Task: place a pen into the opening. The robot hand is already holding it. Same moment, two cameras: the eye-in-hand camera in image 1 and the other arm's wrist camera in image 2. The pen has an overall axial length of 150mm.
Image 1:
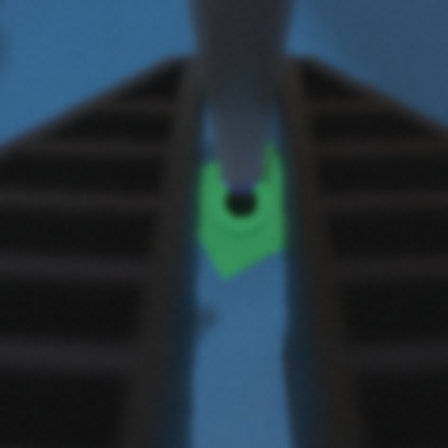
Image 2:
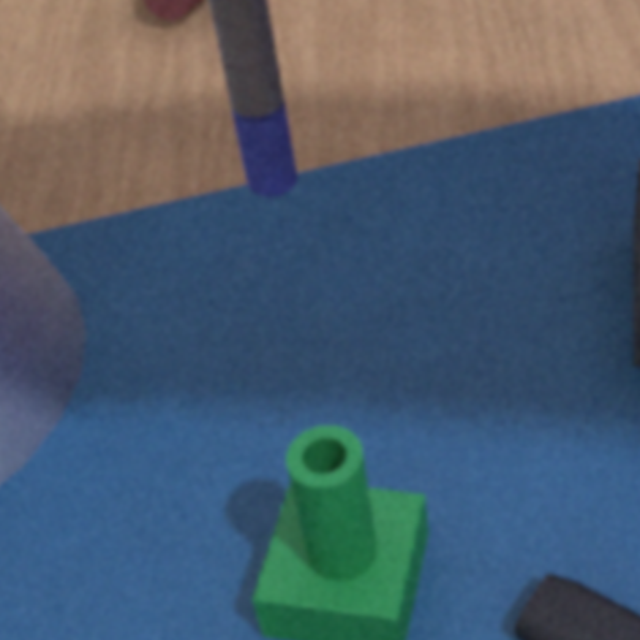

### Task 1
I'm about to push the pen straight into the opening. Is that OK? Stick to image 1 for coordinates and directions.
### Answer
Yes. It's lined up and straight, so guide it straight in.
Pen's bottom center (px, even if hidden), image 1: (241, 173)
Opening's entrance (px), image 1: (241, 201)
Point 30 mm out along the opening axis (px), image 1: (241, 190)
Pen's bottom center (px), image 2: (273, 185)
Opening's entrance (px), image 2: (324, 455)
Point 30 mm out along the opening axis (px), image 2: (303, 344)
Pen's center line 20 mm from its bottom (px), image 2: (251, 70)
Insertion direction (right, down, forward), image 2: [0.05, 0.73, 0.68]
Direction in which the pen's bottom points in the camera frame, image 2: [0.05, 0.73, 0.68]
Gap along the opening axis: 64.1 mm
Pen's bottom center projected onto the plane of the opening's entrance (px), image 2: (324, 455)
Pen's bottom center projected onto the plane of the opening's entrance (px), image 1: (241, 201)
